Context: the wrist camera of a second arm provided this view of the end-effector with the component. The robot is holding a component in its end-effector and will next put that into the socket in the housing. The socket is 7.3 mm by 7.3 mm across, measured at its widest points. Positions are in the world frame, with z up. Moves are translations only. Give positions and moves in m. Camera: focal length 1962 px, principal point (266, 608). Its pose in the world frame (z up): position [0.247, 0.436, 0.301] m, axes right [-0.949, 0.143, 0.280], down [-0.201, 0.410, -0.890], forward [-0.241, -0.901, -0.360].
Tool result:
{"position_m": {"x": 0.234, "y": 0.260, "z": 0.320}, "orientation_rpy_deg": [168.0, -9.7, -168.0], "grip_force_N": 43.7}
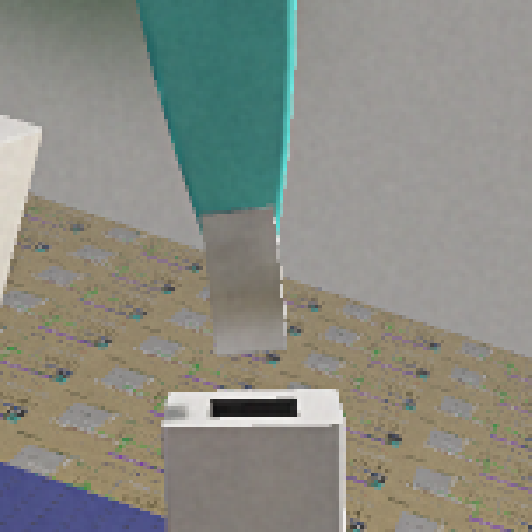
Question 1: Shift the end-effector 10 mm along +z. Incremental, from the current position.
{"x": 0.000, "y": 0.000, "z": 0.010}
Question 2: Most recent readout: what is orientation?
[168.0, -9.7, -168.0]
